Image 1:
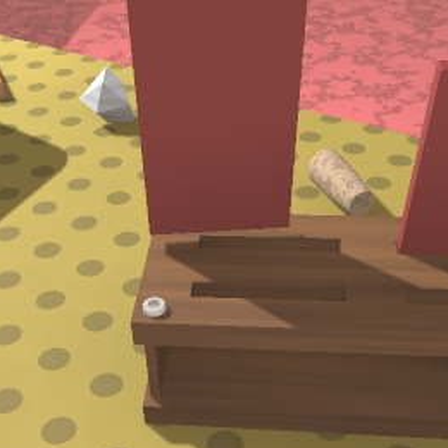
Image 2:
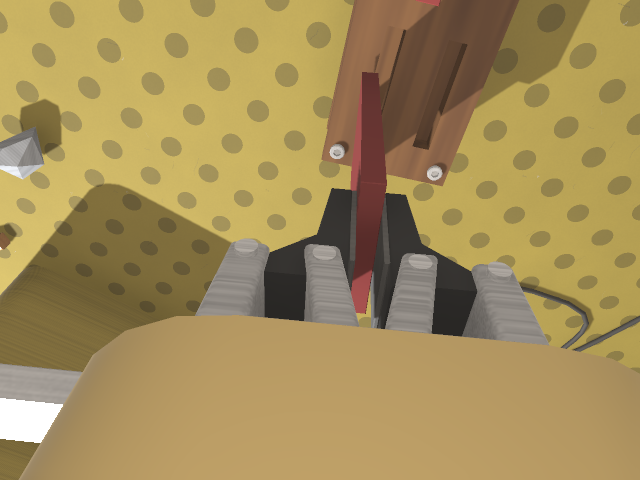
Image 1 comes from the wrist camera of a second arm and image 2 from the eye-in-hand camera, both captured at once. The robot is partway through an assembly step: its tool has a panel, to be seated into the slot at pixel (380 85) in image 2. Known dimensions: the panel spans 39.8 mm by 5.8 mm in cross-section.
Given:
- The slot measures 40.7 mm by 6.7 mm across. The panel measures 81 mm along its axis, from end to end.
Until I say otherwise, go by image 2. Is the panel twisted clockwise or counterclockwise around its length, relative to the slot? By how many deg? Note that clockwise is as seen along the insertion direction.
8° counterclockwise
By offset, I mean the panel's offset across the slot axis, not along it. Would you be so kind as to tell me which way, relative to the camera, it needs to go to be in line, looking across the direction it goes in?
Toward the camera
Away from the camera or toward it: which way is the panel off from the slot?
away
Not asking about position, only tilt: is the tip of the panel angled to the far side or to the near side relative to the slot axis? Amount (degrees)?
0°
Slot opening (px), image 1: [269, 243]
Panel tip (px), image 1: [218, 225]
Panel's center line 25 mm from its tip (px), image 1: [217, 141]
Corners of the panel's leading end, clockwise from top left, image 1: [149, 224], [286, 216], [289, 227], [149, 235]
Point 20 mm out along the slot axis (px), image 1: [273, 179]
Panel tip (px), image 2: [363, 125]
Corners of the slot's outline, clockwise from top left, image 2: [387, 25], [406, 29], [375, 138], [358, 134]
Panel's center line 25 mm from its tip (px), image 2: [363, 154]
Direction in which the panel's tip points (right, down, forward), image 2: [0.08, -0.59, 0.80]
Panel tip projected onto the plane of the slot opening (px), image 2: [363, 121]
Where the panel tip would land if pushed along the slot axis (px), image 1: [218, 237]
